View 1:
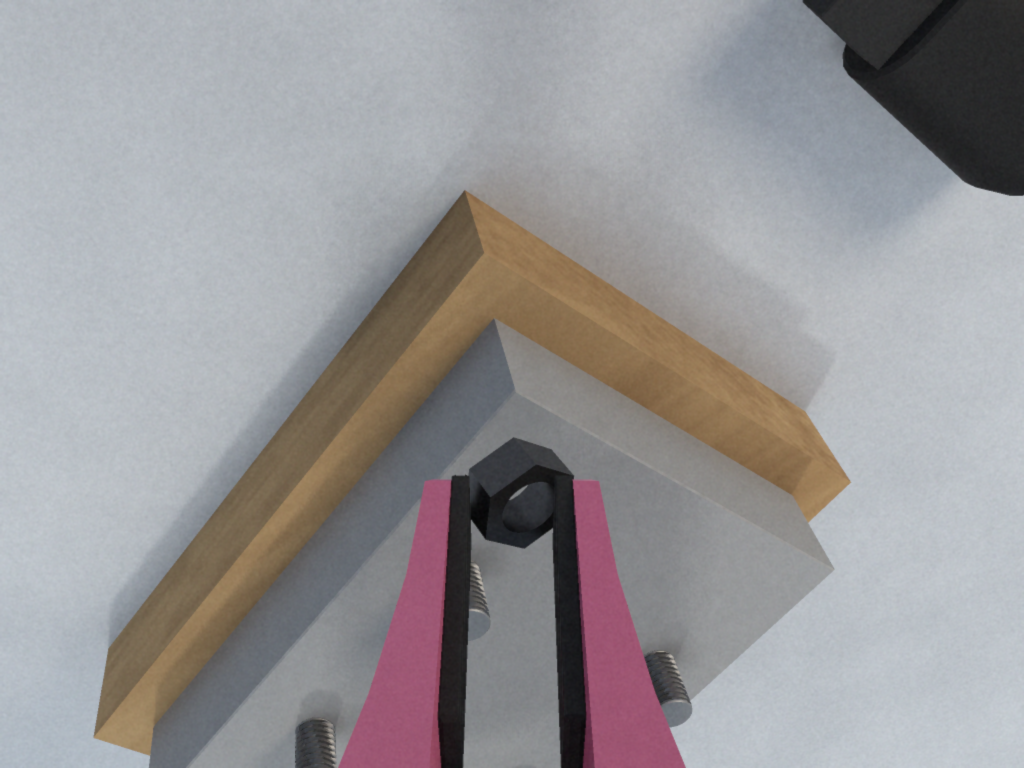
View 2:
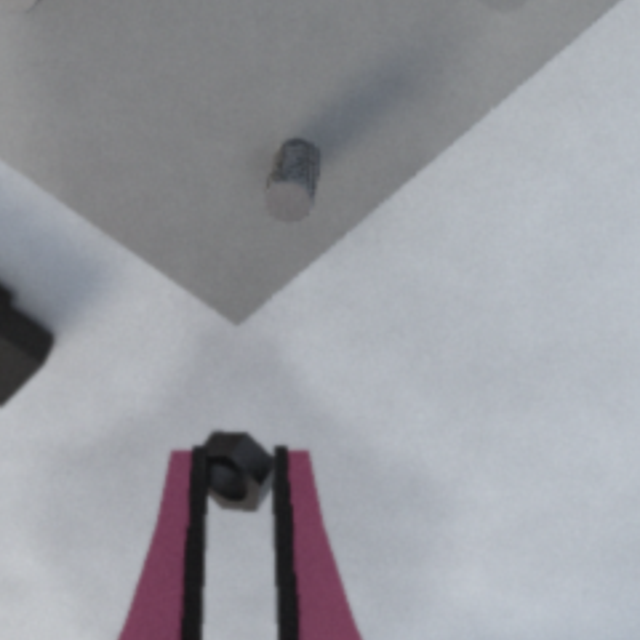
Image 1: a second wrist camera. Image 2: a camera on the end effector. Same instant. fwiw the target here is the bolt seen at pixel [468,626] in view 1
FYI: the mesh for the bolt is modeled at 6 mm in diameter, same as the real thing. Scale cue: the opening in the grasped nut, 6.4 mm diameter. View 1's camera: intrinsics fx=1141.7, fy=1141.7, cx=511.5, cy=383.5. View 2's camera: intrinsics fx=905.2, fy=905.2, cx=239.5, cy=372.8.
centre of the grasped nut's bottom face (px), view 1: [507, 478]
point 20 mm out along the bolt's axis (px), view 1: [491, 753]
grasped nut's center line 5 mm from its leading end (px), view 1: [529, 507]
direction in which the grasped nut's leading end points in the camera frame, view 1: [-0.46, -0.53, 0.71]
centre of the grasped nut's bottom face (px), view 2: [243, 457]
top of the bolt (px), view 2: [288, 202]
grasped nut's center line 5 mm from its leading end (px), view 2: [226, 483]
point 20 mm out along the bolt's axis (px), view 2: [262, 314]
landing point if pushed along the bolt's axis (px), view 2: [256, 397]
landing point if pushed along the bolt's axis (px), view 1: [490, 415]
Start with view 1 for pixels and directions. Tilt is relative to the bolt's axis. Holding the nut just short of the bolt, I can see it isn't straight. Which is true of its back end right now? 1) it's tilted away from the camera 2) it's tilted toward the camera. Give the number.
1
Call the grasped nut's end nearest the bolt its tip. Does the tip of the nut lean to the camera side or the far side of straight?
It leans to the camera side, by 5°.
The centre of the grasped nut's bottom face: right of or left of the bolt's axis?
right
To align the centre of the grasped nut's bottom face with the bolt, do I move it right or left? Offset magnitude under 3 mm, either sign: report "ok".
left
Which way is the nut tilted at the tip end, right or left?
Left
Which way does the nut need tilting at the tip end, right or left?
Right
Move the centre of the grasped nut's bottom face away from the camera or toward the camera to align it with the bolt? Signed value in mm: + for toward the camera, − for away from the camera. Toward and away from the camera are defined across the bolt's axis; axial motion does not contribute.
-32
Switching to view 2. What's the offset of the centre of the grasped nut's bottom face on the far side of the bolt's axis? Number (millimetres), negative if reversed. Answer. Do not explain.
33
